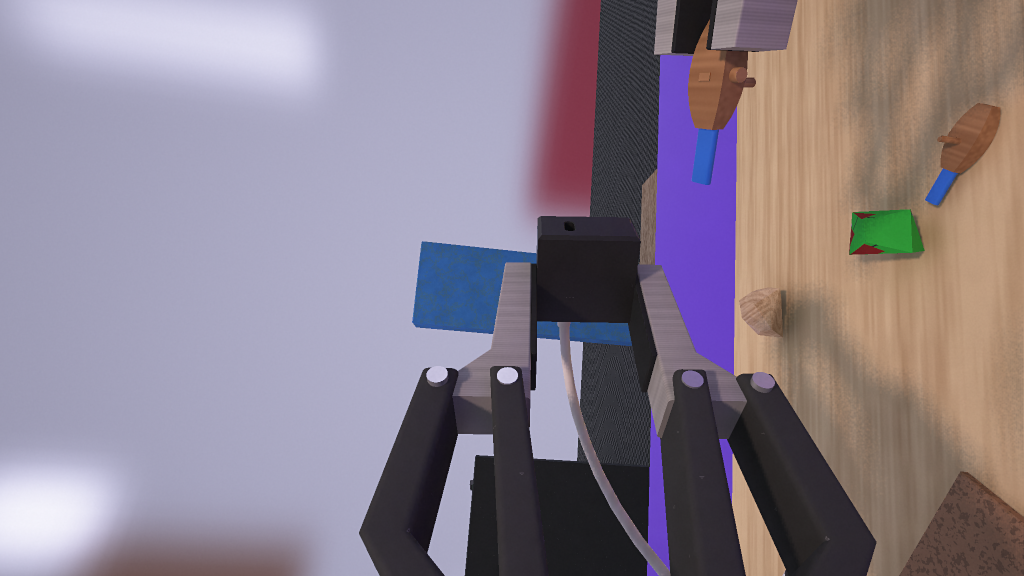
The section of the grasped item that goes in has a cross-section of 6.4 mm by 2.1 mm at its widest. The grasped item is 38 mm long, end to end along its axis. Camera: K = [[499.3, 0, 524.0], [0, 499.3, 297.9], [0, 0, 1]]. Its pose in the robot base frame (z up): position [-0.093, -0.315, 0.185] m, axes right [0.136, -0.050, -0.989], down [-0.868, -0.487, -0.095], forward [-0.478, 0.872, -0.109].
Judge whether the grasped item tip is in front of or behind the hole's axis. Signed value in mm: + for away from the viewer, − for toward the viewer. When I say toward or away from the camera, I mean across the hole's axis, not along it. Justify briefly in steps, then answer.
Tip at (700, 182), hole at (569, 225)
Gap along the axis ≈ 11.9 mm
Pushed straight in, it lands at (692, 226)
Its miss has a component of 11.2 px away from the viewer
Scale that way ≈ 1.3 px/mm
Offset = 11.2 / 1.3 = 8.6 mm
=> +8.6
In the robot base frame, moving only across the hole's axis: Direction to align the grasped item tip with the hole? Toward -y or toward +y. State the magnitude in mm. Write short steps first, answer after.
Move to the right ≈ -32.5 mm, along [0.12, -0.27, -0.95]
Move away from the viewer ≈ -8.6 mm, along [0.03, 0.96, -0.27]
y: -32.5 × -0.27 + -8.6 × 0.96 = 0.5 mm
=> +y, 0.5 mm
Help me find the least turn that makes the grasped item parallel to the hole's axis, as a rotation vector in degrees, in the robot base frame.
[1, 0, -6]
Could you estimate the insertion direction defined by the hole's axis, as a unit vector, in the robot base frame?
[-0.99, 0.00, -0.12]
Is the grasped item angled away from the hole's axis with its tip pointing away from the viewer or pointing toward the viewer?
toward
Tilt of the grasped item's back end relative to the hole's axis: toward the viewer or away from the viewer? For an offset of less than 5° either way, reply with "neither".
away
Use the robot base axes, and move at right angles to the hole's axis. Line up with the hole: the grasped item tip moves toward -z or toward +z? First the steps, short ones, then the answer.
Move to the right ≈ -32.5 mm, along [0.12, -0.27, -0.95]
Move away from the viewer ≈ -8.6 mm, along [0.03, 0.96, -0.27]
z: -32.5 × -0.95 + -8.6 × -0.27 = 33.2 mm
=> +z
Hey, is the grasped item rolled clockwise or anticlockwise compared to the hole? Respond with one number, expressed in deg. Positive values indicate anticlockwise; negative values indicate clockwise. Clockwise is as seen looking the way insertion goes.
+21
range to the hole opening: 13.7 cm
